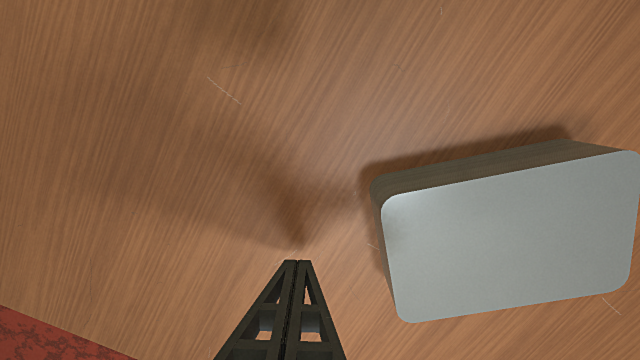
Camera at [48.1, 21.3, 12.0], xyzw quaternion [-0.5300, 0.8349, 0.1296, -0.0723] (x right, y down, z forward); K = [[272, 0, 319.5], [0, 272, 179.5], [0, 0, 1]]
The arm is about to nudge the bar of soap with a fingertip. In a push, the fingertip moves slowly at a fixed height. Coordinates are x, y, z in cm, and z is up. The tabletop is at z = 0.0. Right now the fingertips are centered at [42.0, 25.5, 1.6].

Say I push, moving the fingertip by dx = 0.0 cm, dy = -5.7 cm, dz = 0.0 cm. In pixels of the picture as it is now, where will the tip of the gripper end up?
[420, 218]

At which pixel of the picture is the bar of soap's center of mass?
[488, 229]

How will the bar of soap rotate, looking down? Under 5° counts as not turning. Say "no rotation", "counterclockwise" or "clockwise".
clockwise
